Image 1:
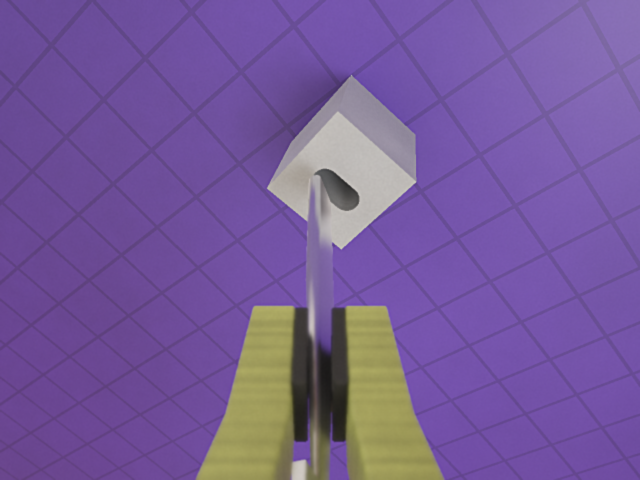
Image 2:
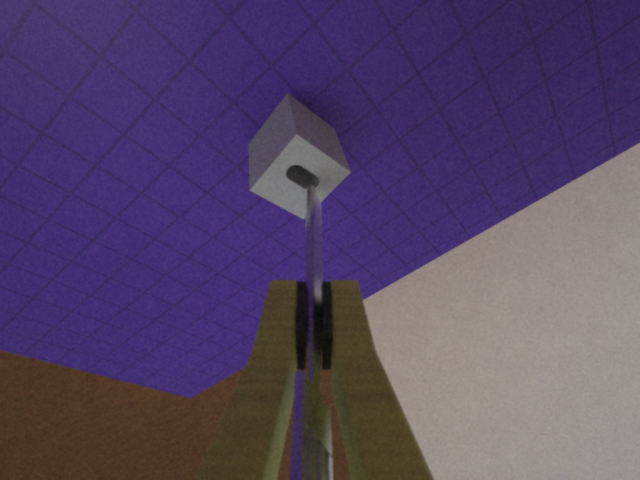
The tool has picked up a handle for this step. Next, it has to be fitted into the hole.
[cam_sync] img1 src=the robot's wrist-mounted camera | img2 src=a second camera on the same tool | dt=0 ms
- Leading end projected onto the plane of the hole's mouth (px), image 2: (312, 184)
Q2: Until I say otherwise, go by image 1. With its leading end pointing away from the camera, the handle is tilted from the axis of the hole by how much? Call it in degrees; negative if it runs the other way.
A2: -4
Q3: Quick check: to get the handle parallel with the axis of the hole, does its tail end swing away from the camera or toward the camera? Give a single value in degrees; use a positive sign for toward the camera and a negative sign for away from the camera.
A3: 4
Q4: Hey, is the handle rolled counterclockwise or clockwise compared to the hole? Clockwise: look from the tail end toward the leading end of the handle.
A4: Clockwise
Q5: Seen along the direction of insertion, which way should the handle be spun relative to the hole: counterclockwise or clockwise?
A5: It should be spun counterclockwise.
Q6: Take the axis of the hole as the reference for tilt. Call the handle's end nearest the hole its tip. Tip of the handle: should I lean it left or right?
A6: Right.
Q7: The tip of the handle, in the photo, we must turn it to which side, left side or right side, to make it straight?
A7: right
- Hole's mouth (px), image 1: (335, 190)
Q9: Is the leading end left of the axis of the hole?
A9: Yes
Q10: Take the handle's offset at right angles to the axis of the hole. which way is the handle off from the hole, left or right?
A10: left
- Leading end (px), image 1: (320, 185)
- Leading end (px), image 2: (313, 192)
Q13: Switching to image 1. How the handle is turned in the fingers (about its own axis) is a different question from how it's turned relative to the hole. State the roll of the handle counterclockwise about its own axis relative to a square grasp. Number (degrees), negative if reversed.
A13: 19
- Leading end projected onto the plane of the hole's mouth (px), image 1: (322, 177)
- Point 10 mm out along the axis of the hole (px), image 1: (331, 205)
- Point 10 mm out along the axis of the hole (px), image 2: (305, 191)
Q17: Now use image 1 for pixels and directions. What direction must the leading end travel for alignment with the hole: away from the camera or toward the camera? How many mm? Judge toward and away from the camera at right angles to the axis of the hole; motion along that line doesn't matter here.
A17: Away, 2.8 mm
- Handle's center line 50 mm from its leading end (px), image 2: (313, 273)
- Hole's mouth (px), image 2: (302, 177)
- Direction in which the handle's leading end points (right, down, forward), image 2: [0.00, -0.61, 0.79]
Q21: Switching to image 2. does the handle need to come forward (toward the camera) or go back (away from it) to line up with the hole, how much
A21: forward, 4.6 mm
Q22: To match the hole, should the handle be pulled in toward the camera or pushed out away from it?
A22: Pulled in
